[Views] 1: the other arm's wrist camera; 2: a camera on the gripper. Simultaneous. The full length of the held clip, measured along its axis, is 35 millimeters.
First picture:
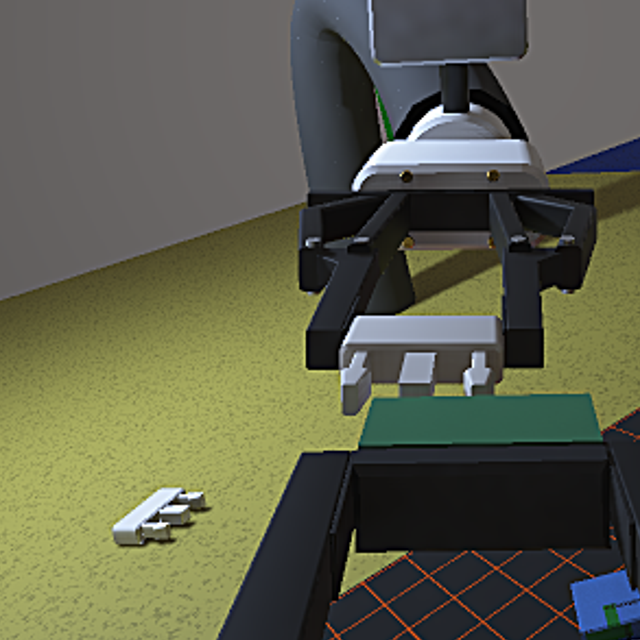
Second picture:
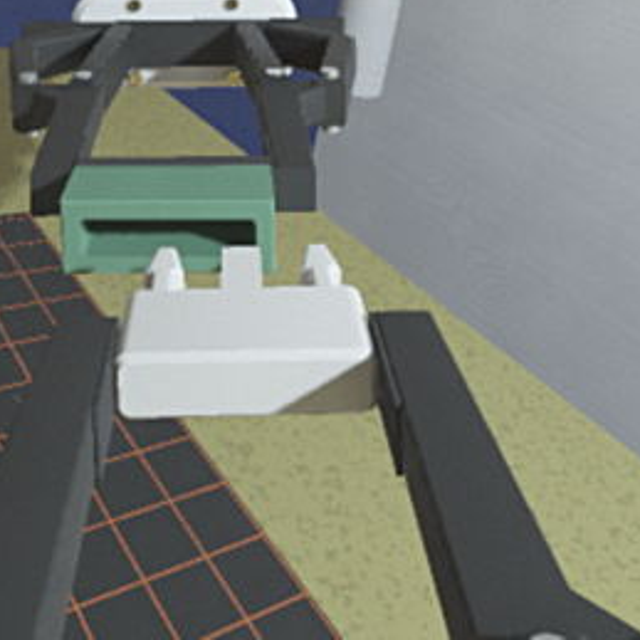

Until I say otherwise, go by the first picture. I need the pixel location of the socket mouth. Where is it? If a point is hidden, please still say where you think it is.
[482, 432]
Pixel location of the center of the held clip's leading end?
[414, 400]
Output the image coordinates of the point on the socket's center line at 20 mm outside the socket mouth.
[483, 383]
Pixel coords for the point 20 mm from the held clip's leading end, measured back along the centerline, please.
[422, 358]
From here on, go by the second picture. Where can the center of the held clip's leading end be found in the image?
[241, 263]
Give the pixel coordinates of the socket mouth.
[167, 237]
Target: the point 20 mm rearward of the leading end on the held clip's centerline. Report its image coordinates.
[243, 328]
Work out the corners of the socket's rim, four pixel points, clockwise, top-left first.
[78, 219], [256, 218], [256, 256], [79, 257]
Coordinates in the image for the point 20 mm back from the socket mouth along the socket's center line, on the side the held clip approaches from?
[159, 293]
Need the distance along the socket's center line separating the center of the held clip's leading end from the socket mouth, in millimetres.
11.6 mm
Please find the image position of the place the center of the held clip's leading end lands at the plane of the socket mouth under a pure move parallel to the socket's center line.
[240, 233]
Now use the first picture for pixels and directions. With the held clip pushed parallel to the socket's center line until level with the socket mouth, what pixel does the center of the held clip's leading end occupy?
[408, 429]
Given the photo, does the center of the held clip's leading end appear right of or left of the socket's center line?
Left
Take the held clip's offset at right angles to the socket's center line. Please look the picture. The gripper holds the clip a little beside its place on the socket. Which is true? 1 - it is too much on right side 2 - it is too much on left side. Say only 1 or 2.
2
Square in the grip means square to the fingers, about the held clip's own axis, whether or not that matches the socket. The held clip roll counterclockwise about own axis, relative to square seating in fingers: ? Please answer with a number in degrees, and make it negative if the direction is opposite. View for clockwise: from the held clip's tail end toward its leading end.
0
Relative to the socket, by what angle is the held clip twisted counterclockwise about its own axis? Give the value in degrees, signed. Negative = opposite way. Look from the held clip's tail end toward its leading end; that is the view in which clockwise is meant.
+1
